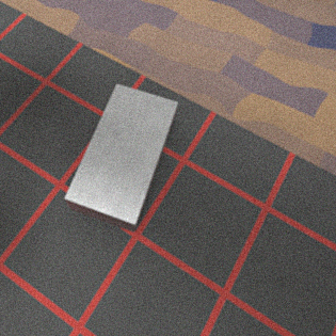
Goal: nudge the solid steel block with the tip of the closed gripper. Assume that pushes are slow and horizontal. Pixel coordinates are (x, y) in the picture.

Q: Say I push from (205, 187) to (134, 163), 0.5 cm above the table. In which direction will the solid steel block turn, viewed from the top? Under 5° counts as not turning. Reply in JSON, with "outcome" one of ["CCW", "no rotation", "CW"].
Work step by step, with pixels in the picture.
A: In the picture, it goes mostly left.
The center of mass is at (125, 154). Projected to the push's height, it's at (125, 159).
The push's line passes through the center of mass.
Pushing left, through the center of mass, slides it with almost no turn.
Answer: {"outcome": "no rotation"}
